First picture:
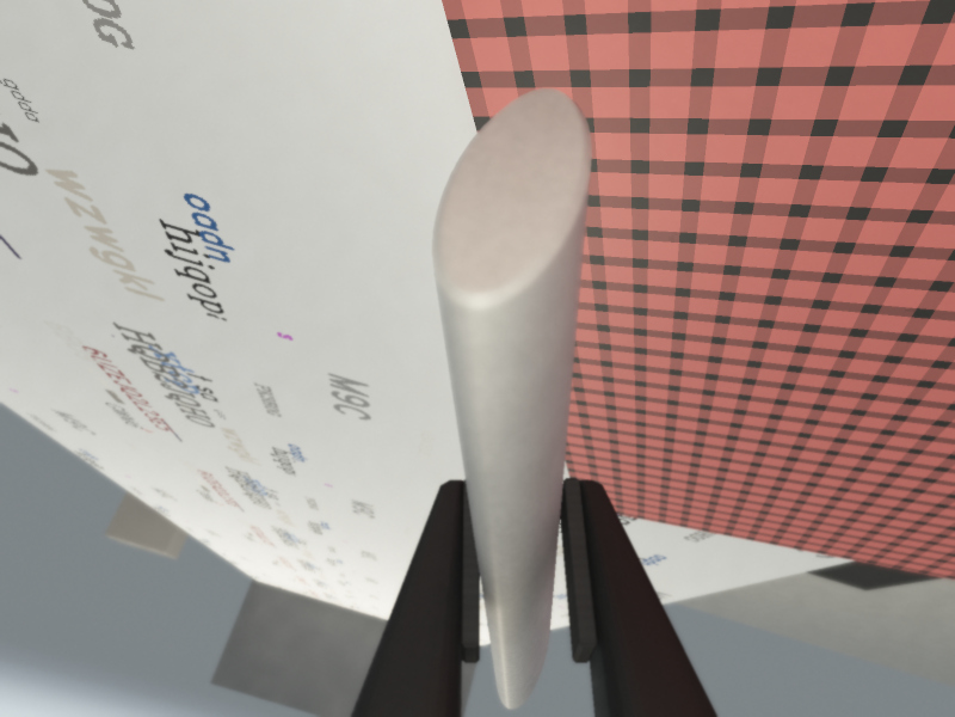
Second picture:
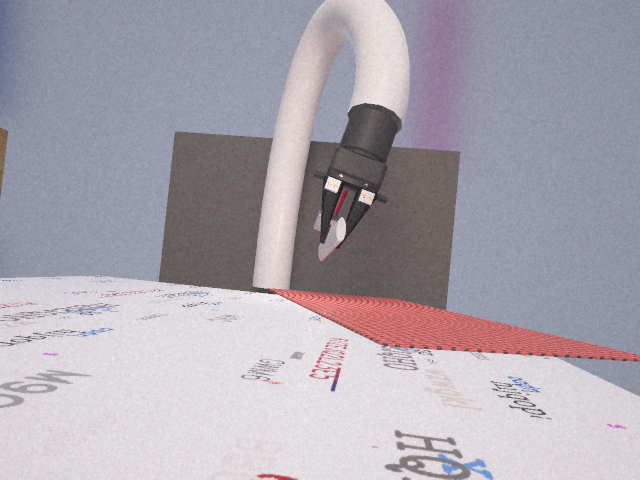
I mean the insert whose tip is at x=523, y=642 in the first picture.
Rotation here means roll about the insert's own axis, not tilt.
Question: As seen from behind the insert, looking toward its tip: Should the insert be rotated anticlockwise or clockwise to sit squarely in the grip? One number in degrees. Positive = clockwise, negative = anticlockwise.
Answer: -15
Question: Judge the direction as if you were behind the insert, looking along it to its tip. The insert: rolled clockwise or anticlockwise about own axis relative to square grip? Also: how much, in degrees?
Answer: Clockwise, 15°
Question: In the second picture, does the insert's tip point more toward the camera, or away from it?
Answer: Toward
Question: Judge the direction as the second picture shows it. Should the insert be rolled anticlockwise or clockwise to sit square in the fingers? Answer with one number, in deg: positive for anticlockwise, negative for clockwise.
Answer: -15
